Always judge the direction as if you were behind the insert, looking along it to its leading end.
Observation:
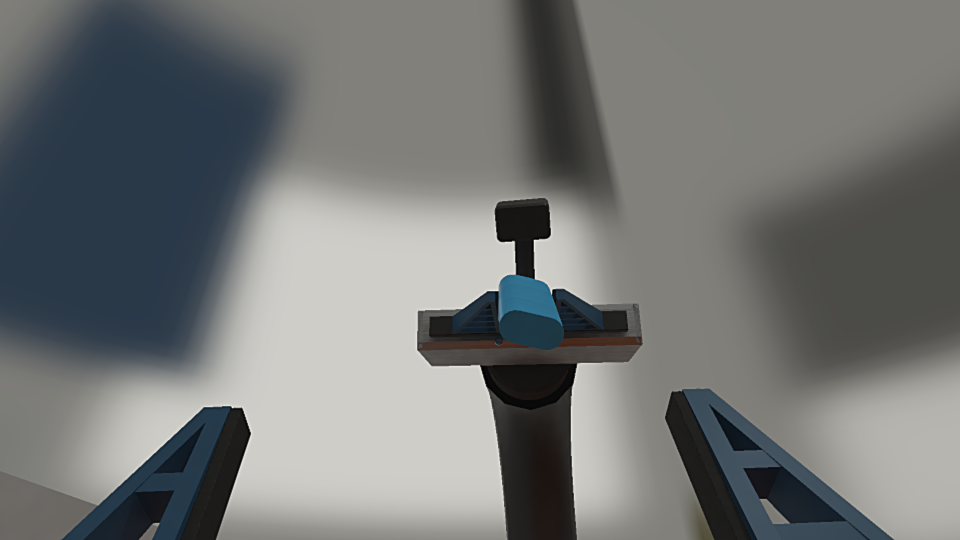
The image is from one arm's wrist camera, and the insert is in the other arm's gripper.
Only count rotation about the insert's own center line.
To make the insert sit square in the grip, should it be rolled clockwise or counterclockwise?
clockwise
